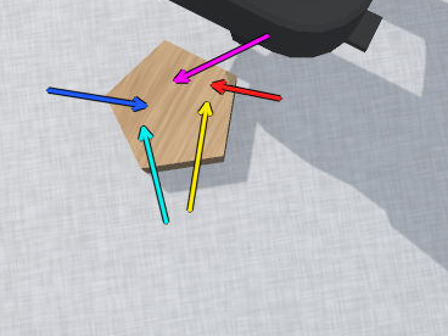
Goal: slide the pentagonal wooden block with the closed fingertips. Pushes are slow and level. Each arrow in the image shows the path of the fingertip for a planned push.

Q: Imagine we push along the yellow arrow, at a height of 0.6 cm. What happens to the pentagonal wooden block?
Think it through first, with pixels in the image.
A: The push goes from [189, 209] to [207, 103].
In the image, it goes mostly up.
The center of mass is at [176, 111].
The push's line passes right of the center of mass.
Pushing up, right of the center of mass, turns it counterclockwise.
Answer: It slides, and turns counterclockwise by about 30° (seen from above).
